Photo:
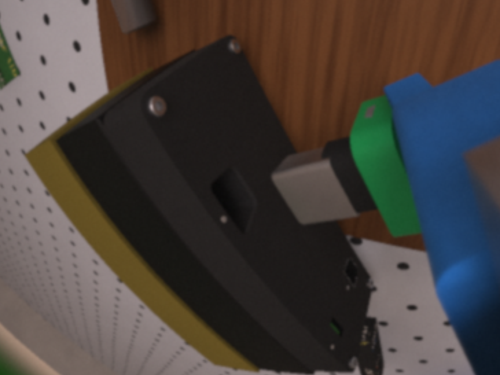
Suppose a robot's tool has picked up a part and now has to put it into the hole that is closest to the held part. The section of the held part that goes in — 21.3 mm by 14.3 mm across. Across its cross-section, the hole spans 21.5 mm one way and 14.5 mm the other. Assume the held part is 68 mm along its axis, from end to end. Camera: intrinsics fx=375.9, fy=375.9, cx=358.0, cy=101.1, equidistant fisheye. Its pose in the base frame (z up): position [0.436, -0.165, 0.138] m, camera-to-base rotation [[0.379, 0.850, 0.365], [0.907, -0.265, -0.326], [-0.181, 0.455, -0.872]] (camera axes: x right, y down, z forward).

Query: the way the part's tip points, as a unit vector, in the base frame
[0.00, -1.00, 0.00]
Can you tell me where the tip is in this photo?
[293, 187]
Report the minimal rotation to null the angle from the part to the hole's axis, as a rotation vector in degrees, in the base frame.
[0, 0, 0]
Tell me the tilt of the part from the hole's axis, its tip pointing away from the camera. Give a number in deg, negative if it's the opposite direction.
0
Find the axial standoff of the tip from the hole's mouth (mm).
23.7 mm
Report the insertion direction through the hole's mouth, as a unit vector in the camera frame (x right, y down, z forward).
[-0.91, 0.26, 0.33]
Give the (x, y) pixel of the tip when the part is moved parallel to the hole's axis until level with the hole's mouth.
[237, 198]
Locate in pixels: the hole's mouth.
[237, 198]
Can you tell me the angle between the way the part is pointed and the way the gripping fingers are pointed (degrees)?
73°
